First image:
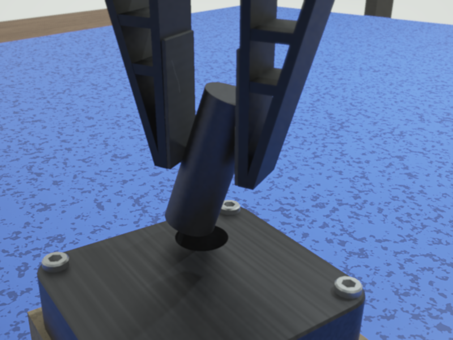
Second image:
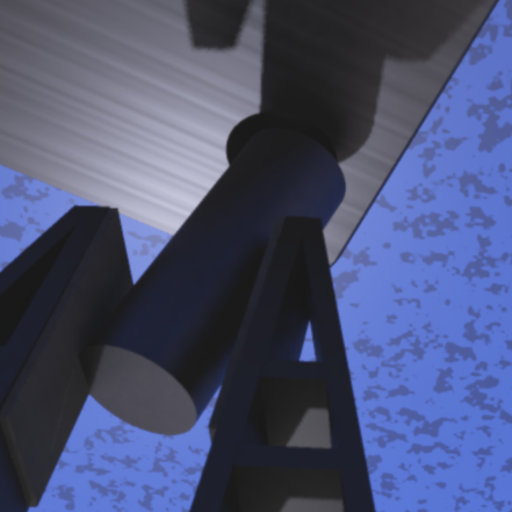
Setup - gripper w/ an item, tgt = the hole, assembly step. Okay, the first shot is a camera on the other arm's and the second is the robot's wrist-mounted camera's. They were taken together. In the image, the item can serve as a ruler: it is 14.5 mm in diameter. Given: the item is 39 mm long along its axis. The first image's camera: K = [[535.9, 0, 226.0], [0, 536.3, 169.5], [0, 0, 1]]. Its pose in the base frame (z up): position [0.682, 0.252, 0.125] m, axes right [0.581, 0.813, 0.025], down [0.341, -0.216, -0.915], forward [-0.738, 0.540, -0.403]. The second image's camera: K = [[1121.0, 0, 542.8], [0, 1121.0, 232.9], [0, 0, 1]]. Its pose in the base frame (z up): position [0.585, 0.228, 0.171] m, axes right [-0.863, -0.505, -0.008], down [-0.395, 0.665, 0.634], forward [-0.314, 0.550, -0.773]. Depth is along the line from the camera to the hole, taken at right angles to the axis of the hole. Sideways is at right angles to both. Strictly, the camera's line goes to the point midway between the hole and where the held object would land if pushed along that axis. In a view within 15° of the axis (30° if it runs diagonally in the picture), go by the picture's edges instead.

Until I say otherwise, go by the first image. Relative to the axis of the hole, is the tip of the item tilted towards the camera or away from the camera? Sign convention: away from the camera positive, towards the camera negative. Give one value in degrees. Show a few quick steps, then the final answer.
If it were straight, the item would be seen about 61° from end-on
It's seen about 57° from end-on
Its back end leans 61 - 57 = 4° towards the camera, so its tip points away from the camera
=> 4
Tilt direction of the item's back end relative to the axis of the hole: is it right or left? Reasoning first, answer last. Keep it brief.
Tip at [189, 220]
30 mm back along its center line: [221, 126]
If it were straight, that would be at [189, 118]
The difference has a component of 32.2 px right
At about 3.88 px/mm, that's 32.2 / 3.88 = 8.3 mm
Its back end leans asin(8.3 / 30) = 16° that way, so its tip points left
=> right
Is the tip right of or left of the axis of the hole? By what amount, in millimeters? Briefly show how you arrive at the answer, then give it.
Tip at [189, 220], hole at [201, 236]
Gap along the axis ≈ 5.3 mm
Pushed straight in, it lands at [189, 236]
Its miss has a component of 11.9 px left
Scale that way ≈ 3.5 px/mm
Offset = 11.9 / 3.5 = 3.4 mm
=> left, 3.4 mm
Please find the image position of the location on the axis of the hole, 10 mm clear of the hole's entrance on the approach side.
[201, 205]
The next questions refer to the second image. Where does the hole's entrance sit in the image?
[281, 157]
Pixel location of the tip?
[295, 172]
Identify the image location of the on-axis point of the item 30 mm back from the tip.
[179, 332]
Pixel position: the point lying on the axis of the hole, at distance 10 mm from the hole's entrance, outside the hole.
[267, 202]
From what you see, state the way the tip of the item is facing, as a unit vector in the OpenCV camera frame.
[0.29, -0.65, 0.70]
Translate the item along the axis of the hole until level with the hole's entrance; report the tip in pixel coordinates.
[302, 149]
